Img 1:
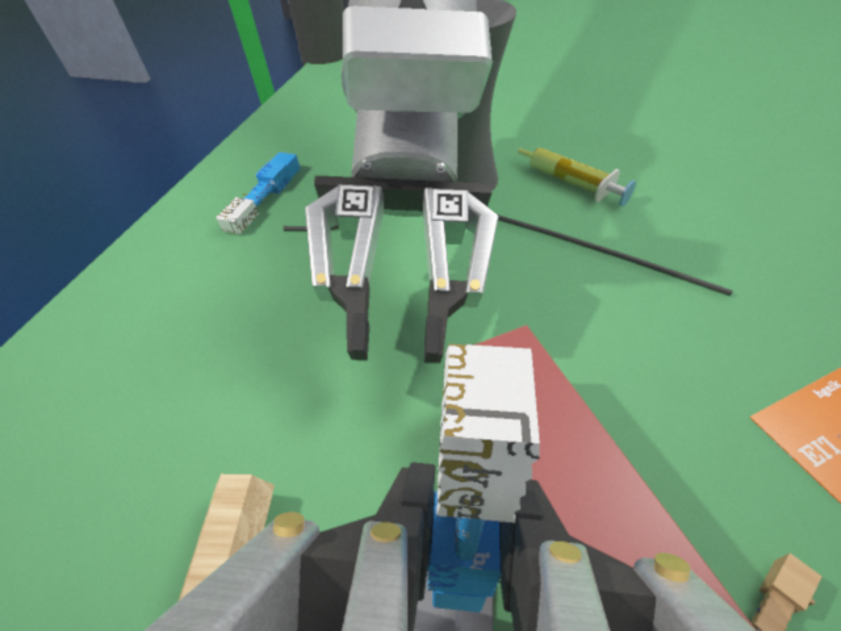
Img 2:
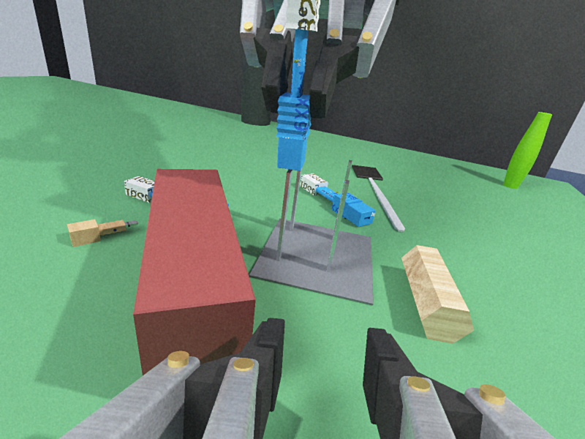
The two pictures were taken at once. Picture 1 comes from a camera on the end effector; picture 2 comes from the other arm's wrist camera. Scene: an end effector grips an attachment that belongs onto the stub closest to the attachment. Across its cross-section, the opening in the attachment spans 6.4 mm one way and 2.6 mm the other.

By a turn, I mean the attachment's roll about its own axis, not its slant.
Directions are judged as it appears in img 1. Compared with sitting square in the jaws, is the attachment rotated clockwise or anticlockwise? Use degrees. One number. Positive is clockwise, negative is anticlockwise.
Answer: -1.0

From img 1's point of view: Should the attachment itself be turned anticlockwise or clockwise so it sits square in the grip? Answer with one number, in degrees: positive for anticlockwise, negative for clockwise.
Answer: -1.0

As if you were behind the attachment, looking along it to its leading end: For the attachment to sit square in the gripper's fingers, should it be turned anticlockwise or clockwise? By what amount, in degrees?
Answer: Clockwise, 1.0 degrees
